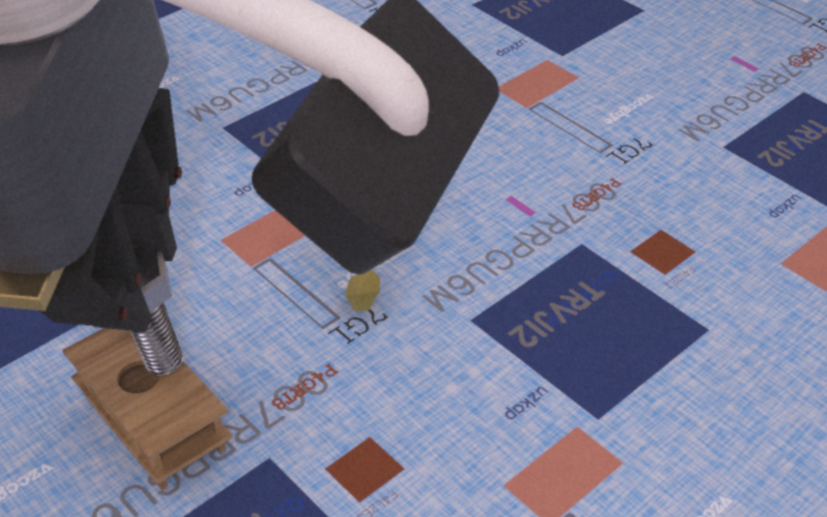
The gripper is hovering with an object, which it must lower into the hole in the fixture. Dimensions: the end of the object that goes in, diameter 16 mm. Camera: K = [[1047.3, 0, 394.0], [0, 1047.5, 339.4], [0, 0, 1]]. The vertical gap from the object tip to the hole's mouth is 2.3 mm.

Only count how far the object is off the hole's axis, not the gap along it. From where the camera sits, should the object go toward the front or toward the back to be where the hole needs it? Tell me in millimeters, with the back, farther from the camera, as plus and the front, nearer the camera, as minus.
-2.9 mm
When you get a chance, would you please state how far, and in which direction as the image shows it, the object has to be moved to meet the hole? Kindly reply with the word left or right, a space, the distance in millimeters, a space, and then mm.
left 11.3 mm
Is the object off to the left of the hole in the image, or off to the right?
It's off to the right.
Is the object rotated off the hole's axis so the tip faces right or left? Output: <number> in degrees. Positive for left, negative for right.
-5
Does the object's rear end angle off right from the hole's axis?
no
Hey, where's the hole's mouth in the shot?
(138, 376)
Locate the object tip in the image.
(164, 360)
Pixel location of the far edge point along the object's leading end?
(160, 347)
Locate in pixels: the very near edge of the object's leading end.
(167, 374)
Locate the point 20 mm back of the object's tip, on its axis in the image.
(152, 329)
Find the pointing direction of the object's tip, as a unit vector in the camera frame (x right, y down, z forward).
[0.07, 0.63, 0.78]
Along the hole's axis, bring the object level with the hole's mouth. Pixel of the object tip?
(165, 364)
